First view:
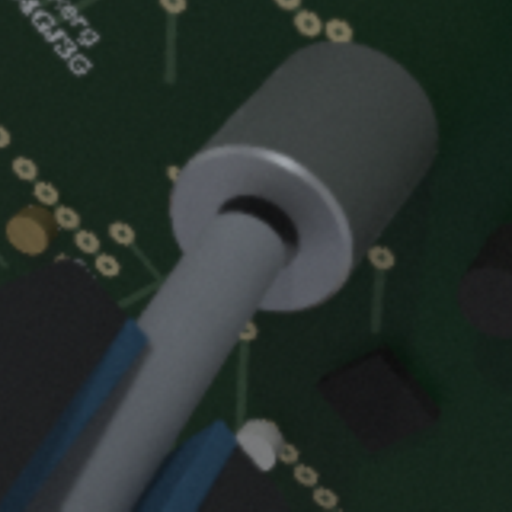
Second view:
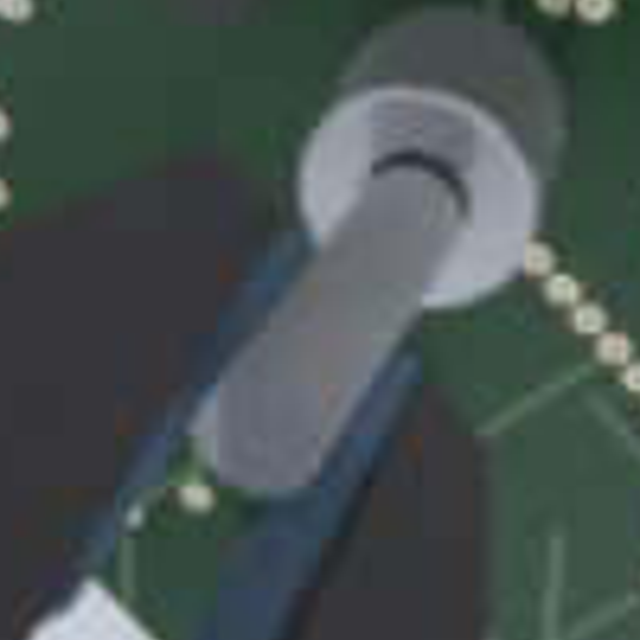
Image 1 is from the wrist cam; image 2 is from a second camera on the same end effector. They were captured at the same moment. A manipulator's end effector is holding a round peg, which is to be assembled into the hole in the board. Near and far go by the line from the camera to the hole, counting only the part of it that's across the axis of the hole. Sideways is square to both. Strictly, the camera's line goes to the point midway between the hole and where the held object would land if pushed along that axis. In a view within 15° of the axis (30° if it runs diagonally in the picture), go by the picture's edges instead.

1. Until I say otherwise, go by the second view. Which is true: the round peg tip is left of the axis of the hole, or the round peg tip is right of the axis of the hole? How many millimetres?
0 mm

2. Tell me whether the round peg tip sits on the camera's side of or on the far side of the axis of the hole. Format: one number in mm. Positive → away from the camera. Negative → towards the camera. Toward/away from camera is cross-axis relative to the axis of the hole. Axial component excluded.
0

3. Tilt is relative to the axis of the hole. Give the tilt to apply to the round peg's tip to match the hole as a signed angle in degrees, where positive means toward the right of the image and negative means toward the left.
-5°

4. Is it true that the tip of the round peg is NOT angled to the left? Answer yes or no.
yes

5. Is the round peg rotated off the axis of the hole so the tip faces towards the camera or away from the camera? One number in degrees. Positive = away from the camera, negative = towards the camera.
+1
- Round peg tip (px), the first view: (242, 248)
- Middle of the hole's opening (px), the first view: (257, 233)
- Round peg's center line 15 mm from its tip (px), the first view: (127, 421)
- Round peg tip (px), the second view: (411, 216)
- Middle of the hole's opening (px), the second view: (415, 202)
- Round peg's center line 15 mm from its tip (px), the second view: (336, 324)
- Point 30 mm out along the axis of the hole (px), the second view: (303, 476)
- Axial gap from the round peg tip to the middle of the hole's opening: 2 mm
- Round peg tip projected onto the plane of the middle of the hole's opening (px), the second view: (417, 203)
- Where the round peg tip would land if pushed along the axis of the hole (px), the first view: (256, 232)
